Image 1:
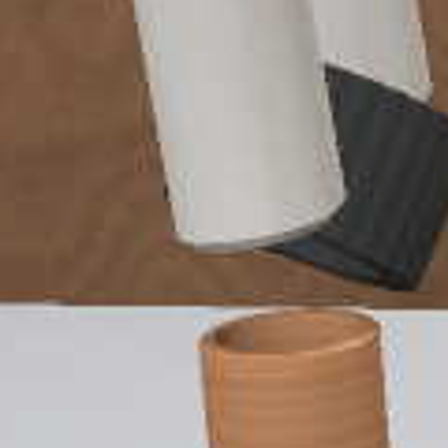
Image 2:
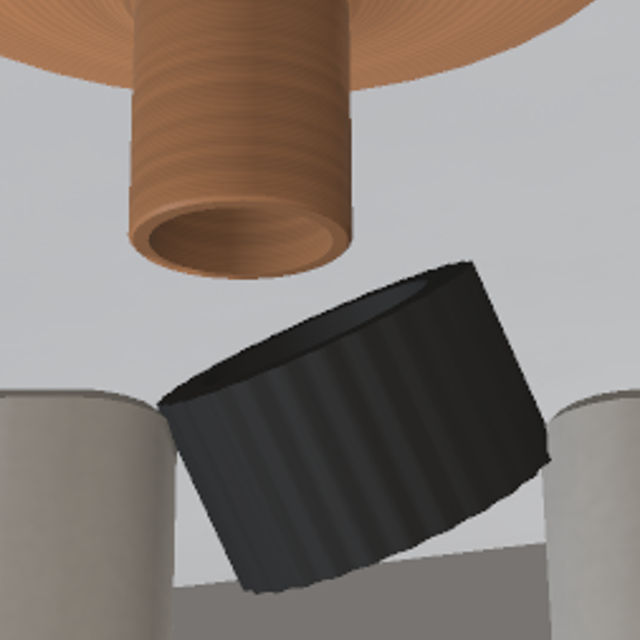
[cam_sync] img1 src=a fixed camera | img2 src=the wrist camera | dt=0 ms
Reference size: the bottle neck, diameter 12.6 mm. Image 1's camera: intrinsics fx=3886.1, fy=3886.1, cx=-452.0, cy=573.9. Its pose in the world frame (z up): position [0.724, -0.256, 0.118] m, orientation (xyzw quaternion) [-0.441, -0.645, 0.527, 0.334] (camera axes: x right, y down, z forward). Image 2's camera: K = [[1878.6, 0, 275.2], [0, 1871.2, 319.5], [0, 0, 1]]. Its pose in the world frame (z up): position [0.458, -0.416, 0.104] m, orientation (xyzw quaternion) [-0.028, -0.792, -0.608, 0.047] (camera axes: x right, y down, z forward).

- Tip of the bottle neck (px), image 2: (240, 242)
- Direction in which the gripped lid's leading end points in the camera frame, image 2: [-0.41, -0.91, -0.08]
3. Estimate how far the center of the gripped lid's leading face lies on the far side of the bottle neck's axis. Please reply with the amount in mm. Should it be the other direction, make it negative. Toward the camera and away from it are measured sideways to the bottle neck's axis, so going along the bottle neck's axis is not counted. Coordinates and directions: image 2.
0
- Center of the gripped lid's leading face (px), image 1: (289, 241)
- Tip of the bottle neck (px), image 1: (288, 331)
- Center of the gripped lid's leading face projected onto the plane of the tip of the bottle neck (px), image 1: (295, 316)
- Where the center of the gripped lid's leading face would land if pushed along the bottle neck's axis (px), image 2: (313, 240)
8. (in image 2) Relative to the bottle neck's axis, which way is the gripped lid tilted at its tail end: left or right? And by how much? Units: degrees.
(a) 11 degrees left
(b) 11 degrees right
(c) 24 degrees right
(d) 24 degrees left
c
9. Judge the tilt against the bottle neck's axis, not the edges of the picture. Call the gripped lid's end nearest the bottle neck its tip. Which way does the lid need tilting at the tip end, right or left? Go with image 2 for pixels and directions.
Right
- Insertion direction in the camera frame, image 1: [0.14, 0.95, 0.29]
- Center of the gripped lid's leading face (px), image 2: (313, 332)
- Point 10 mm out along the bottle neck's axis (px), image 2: (239, 412)
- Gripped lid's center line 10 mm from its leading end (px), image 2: (388, 494)
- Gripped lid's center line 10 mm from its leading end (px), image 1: (343, 110)
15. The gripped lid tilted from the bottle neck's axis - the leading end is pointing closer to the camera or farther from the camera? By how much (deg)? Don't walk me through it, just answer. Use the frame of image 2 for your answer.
24 degrees closer
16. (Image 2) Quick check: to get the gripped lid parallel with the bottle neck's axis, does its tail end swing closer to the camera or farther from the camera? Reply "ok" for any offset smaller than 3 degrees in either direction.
Closer
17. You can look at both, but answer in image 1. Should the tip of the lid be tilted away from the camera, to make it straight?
Yes
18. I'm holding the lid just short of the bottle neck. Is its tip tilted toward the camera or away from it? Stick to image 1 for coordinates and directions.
Toward the camera.
